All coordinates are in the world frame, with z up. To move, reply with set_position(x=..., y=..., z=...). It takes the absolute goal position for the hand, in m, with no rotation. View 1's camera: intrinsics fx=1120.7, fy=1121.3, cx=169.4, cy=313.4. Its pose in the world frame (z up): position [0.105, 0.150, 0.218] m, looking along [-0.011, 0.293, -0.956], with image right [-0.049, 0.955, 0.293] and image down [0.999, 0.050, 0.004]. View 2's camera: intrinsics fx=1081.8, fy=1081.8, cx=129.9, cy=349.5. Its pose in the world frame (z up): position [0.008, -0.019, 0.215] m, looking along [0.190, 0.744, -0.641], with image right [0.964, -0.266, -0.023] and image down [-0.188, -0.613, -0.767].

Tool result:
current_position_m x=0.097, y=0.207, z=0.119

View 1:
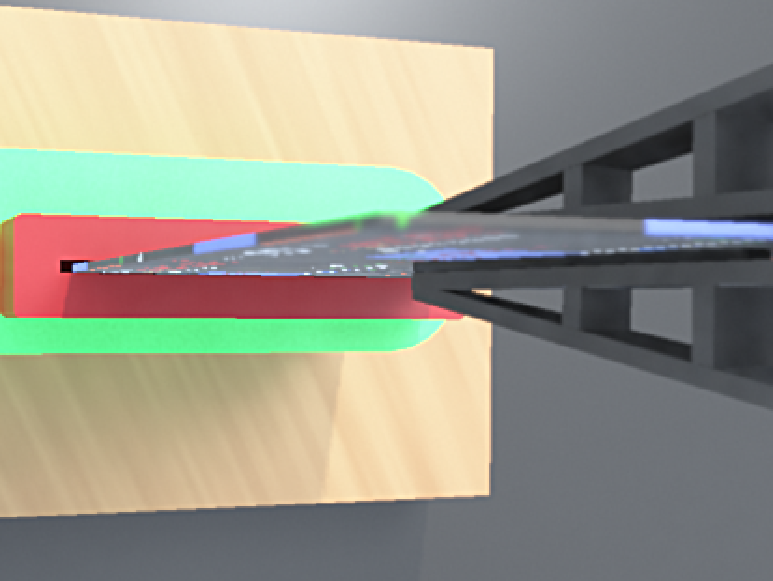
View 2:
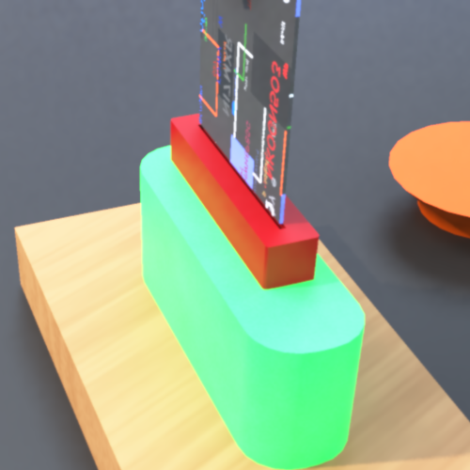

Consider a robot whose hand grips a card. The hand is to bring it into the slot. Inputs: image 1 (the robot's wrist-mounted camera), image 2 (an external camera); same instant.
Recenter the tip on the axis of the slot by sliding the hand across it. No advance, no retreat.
set_position(x=0.097, y=0.206, z=0.119)
